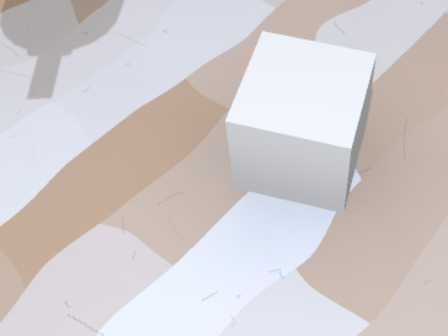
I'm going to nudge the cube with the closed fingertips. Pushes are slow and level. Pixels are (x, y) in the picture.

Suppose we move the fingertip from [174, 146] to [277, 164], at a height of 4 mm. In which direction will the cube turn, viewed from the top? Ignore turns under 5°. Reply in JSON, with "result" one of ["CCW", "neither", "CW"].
{"result": "CCW"}
